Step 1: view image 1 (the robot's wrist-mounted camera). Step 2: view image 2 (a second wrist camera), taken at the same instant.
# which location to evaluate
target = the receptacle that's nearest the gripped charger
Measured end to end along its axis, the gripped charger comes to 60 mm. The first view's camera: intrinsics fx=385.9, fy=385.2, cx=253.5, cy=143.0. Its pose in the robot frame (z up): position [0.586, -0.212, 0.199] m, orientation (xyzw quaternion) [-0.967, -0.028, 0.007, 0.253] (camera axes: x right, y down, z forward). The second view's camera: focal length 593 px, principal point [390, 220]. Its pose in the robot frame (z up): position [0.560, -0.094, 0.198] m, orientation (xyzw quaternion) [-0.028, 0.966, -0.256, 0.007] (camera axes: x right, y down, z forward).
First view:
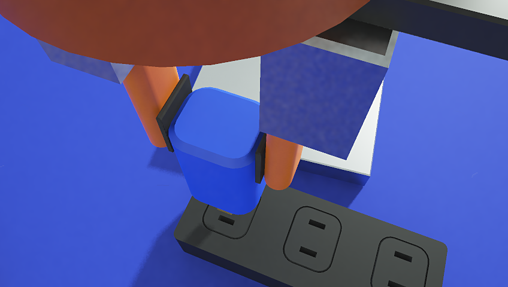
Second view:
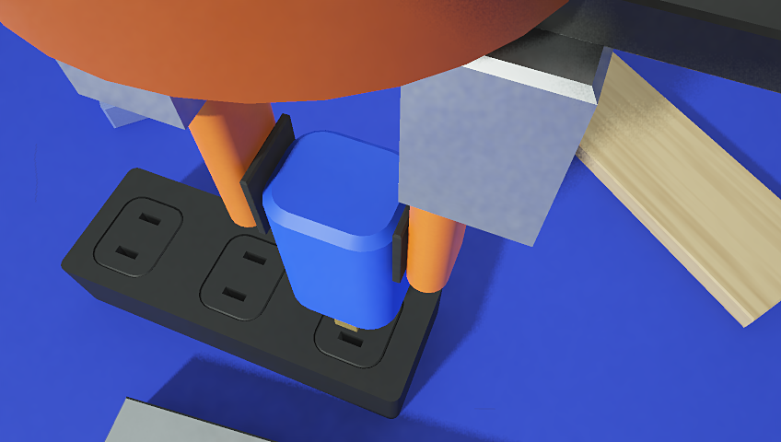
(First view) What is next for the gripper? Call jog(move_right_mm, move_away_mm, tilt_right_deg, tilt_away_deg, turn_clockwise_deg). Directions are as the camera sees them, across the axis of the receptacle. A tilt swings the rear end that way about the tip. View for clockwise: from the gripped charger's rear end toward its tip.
jog(-0.2, -0.1, 0, 1, 0)
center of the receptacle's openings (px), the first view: [232, 207]
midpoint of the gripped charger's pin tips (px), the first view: [231, 197]
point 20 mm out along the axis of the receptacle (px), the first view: [229, 189]
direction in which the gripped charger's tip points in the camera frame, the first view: [0.00, 0.48, 0.88]
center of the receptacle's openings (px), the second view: [359, 319]
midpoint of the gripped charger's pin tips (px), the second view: [356, 305]
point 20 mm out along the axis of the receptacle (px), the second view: [355, 292]
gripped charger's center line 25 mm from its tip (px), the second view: [351, 264]
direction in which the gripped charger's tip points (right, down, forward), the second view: [0.00, 0.51, 0.86]
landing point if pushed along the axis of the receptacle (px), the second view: [358, 319]
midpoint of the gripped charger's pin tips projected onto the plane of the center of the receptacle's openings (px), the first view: [232, 206]
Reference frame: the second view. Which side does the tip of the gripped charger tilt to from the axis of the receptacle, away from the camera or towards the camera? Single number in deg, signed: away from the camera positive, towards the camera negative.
-1
